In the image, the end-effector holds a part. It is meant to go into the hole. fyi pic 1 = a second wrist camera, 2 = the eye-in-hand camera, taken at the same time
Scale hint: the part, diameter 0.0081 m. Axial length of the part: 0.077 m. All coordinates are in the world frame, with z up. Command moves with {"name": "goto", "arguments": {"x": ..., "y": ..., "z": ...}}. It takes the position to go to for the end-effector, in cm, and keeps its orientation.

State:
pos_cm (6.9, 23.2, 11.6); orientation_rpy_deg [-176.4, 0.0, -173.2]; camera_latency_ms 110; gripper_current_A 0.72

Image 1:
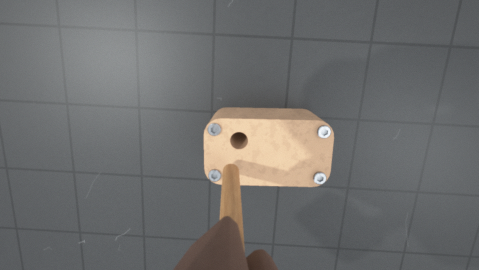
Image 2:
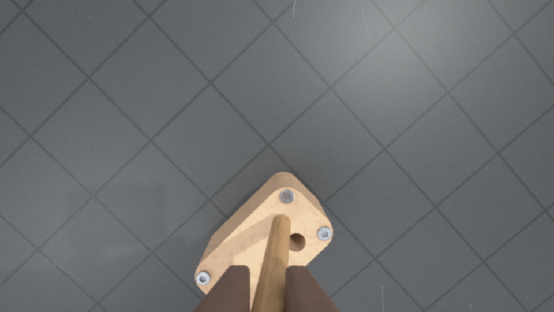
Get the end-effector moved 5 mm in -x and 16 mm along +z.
{"name": "goto", "arguments": {"x": 6.4, "y": 23.2, "z": 13.2}}
